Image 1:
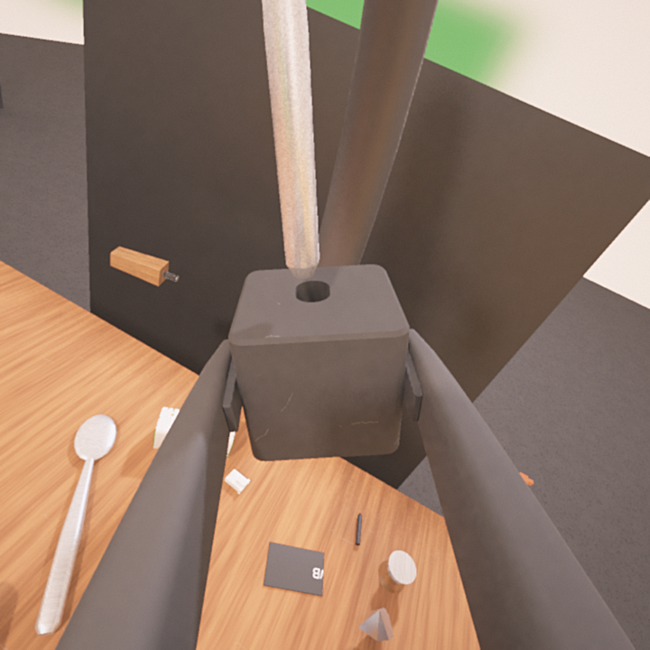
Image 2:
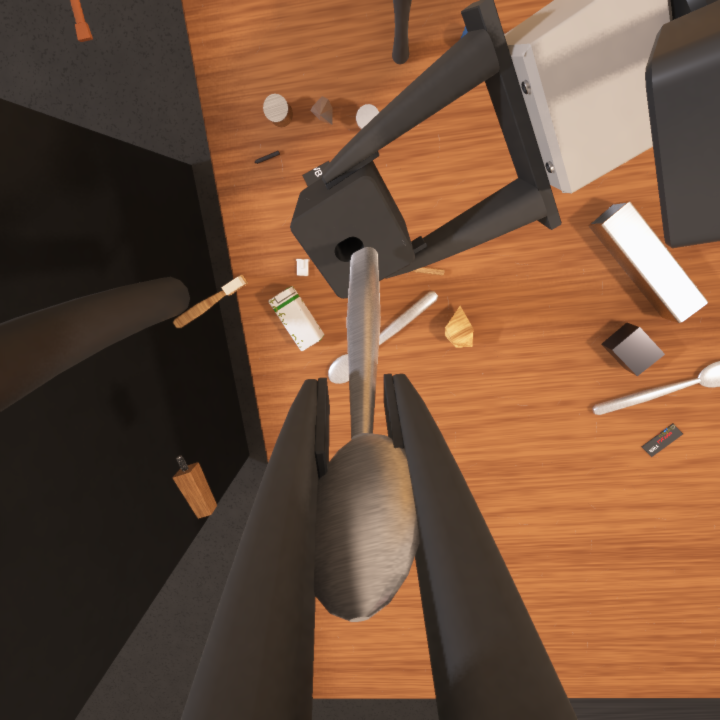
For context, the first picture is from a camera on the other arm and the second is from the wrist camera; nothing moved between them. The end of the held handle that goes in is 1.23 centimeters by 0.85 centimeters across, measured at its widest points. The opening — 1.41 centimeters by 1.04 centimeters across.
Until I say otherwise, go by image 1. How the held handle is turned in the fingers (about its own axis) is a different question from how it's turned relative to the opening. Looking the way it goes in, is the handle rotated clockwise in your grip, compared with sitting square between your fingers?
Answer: No
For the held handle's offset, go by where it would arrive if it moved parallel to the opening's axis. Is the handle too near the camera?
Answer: Yes
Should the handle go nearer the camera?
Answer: No
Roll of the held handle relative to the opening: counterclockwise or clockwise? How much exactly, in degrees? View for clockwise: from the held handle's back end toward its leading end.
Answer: 3° clockwise
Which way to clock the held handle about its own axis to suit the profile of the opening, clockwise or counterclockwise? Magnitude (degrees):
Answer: 3° counterclockwise
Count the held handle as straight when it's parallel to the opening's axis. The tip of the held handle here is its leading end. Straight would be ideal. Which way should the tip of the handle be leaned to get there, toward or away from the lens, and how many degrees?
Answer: Away from the lens, 2°
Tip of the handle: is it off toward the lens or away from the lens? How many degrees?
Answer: Toward the lens, 2°
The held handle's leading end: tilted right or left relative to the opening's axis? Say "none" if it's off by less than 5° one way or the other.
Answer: none
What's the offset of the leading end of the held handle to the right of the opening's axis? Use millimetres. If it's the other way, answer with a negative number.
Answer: -2.2
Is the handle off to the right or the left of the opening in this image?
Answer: The left
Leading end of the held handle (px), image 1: (303, 273)
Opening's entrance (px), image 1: (312, 291)
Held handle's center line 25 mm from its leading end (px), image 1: (296, 176)
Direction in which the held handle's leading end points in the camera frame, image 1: [0.04, 0.86, 0.50]
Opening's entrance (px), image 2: (349, 249)
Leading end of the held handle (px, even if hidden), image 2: (364, 254)
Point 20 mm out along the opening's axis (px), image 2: (349, 268)
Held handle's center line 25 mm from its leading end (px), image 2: (364, 281)
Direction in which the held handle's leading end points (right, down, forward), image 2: [0.01, -0.63, 0.78]
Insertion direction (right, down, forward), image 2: [-0.02, -0.61, 0.79]
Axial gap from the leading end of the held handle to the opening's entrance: 8.8 mm
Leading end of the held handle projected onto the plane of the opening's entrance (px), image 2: (363, 246)
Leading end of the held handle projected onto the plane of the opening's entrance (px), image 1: (306, 302)
